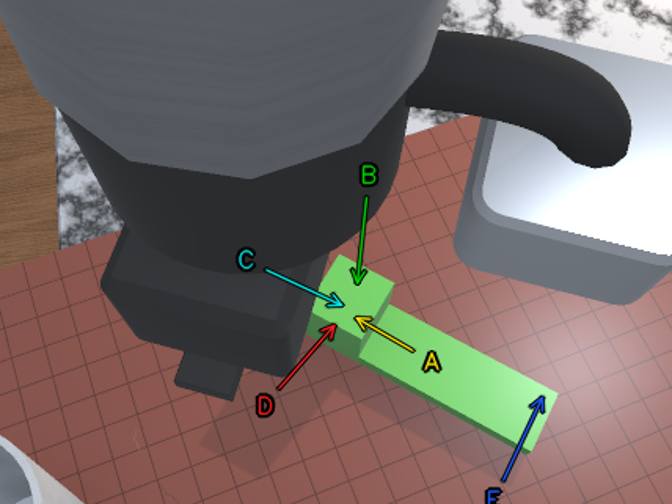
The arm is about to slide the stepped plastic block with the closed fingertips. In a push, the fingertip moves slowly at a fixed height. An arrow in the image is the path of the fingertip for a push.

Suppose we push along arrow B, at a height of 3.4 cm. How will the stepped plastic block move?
It slides, and turns counterclockwise by about 10° (seen from above).
